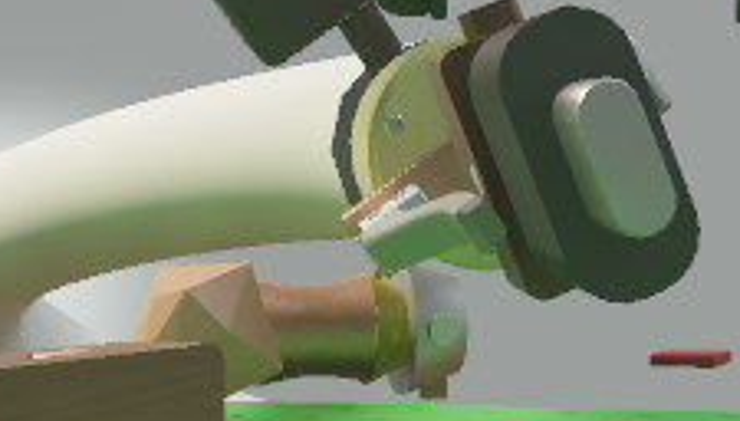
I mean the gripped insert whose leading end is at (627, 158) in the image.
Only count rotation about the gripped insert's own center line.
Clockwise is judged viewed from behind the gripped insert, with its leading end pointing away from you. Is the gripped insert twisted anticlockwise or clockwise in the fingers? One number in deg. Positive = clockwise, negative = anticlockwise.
-15
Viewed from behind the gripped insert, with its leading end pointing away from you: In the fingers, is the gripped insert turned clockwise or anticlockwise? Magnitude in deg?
anticlockwise, 15°
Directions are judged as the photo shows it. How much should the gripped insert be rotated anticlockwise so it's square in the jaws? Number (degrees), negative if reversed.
15
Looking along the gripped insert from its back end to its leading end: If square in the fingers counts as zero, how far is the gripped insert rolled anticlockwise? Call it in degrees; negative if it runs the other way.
15
